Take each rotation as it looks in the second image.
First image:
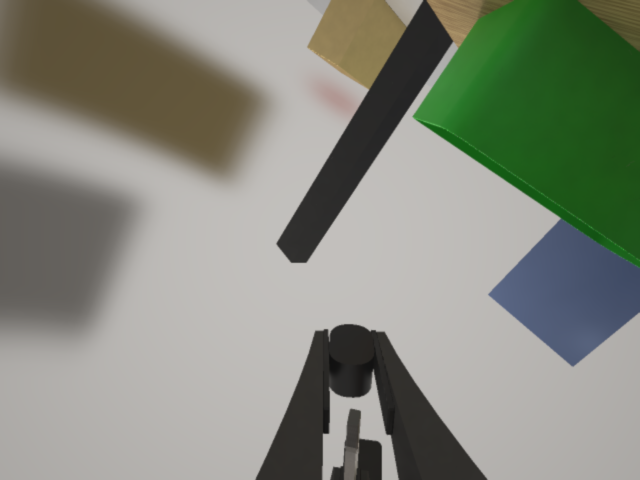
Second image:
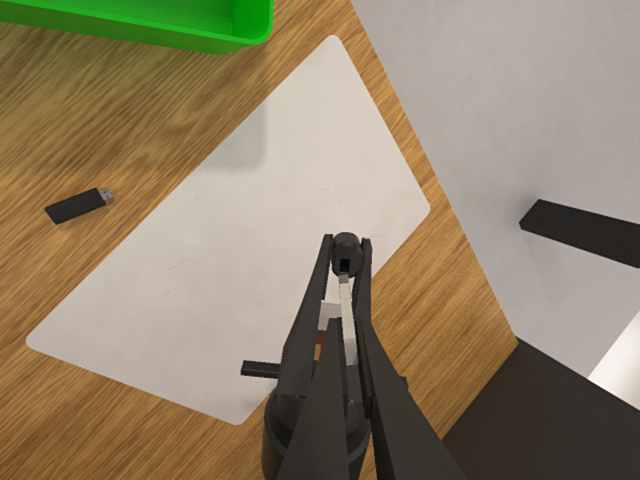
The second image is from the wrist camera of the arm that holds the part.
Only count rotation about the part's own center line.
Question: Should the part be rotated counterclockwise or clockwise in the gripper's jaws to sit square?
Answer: clockwise

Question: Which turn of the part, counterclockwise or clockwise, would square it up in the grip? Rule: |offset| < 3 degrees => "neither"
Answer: clockwise
